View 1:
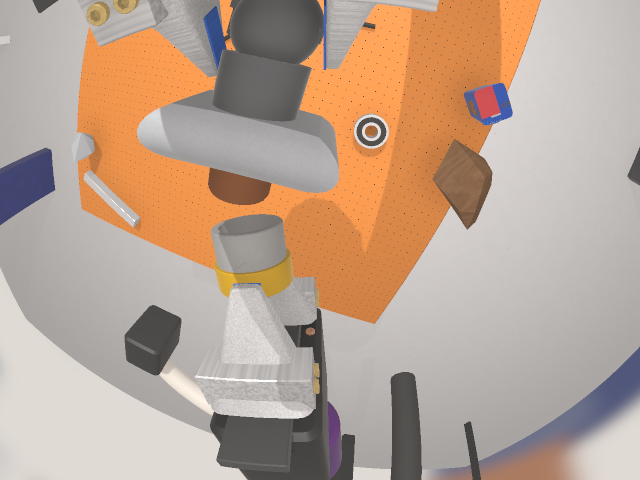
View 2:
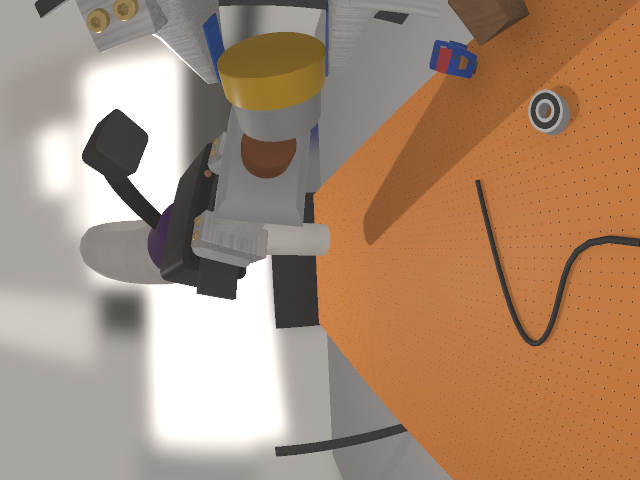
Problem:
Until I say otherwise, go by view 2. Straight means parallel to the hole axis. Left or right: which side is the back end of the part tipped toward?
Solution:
Left
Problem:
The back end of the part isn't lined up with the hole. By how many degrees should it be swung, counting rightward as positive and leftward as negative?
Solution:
+11.0°
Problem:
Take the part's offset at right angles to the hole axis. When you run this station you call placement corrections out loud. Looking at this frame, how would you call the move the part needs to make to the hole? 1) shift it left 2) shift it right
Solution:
2
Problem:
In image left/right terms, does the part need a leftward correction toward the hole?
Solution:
No
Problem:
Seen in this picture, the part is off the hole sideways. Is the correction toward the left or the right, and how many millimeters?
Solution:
Toward the right, 5.4 mm
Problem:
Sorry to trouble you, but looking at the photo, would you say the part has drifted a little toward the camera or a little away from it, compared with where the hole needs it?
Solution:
away
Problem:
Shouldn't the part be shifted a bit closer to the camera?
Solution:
Yes
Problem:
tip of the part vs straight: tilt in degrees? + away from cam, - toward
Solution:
-24.7°
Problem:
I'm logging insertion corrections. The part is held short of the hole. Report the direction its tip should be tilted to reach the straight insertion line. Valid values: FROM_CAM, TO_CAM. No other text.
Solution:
FROM_CAM
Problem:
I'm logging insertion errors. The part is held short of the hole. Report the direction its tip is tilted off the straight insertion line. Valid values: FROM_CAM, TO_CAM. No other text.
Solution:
TO_CAM
